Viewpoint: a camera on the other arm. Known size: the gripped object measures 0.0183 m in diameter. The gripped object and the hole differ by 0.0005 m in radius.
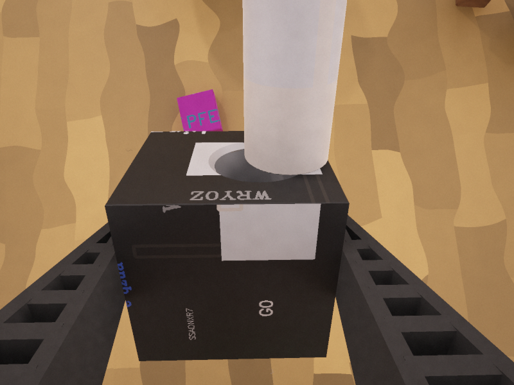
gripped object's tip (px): (285, 155)
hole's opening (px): (258, 159)
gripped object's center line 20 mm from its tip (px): (290, 62)
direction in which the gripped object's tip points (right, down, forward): [0.00, 0.85, 0.53]
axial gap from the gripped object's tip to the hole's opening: 1 mm
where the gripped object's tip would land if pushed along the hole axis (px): (285, 158)
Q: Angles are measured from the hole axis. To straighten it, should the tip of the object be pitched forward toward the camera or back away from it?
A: The tip should be pitched forward toward the camera.
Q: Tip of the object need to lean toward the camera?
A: Yes
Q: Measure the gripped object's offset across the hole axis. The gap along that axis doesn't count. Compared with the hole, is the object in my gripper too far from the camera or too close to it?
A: It's too far from the camera.
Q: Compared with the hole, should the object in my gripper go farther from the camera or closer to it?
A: It should go closer to the camera.
